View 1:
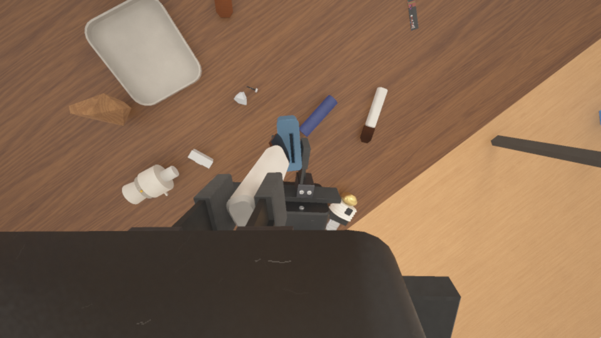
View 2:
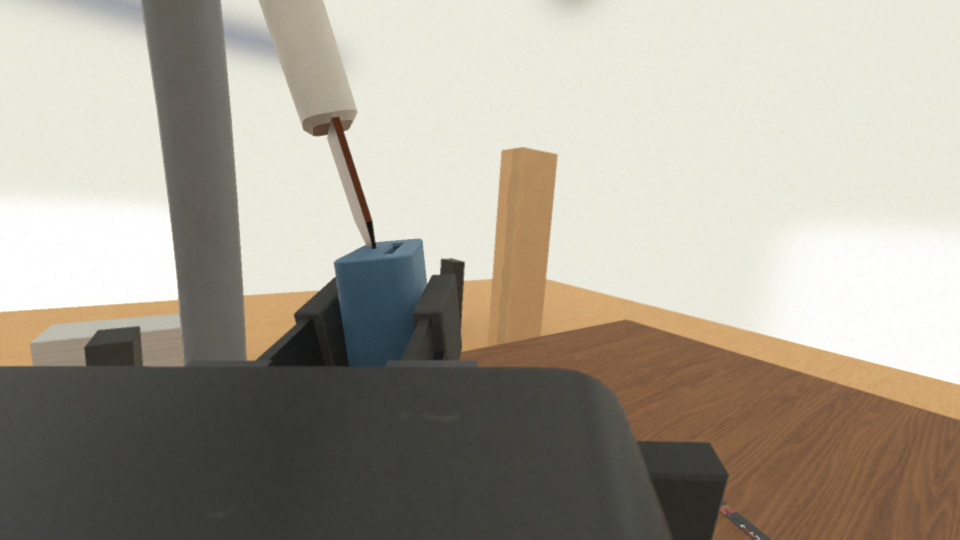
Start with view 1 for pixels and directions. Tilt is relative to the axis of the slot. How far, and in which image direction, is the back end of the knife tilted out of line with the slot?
10° to the left
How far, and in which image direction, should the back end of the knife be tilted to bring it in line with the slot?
10° to the right
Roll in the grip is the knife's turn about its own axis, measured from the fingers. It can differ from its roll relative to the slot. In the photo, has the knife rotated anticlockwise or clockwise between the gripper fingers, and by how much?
It has rotated 19° anticlockwise between the fingers.
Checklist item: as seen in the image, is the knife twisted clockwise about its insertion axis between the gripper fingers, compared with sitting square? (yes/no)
No
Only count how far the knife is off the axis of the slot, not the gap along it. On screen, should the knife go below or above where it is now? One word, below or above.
below
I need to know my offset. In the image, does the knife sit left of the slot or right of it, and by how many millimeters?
Left of it, 6.9 mm
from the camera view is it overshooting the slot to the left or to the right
to the left
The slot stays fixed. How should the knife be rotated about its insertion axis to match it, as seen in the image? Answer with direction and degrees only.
clockwise 19 degrees
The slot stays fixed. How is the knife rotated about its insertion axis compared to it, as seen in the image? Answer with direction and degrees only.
counterclockwise 19 degrees
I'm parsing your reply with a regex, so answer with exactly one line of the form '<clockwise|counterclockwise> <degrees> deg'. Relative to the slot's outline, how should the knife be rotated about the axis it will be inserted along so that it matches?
clockwise 19 deg
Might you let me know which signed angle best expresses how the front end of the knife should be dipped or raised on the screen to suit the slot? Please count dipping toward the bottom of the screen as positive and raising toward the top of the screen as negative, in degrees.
+3°
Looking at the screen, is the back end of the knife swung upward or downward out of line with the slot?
downward
